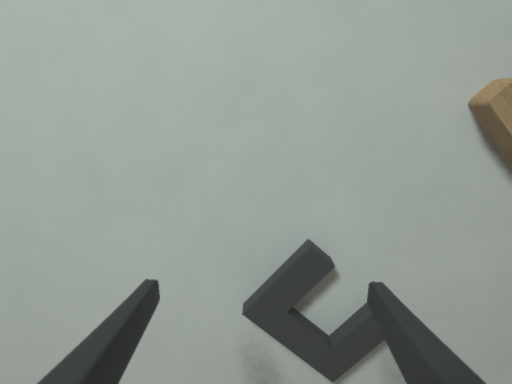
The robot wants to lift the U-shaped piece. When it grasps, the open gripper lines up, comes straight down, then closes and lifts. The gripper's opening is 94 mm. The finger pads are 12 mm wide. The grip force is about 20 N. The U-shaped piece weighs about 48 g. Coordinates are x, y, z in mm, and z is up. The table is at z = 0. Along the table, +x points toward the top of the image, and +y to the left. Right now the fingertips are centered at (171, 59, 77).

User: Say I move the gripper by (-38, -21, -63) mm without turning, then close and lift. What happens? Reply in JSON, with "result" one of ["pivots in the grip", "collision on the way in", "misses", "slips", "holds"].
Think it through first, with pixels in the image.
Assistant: Open fingertips: (225, 286) and (362, 288)
Their height above the table: 15 mm
Way in: clear.
Between the pads: nothing. They close 2 mm short of it.
Answer: {"result": "misses"}
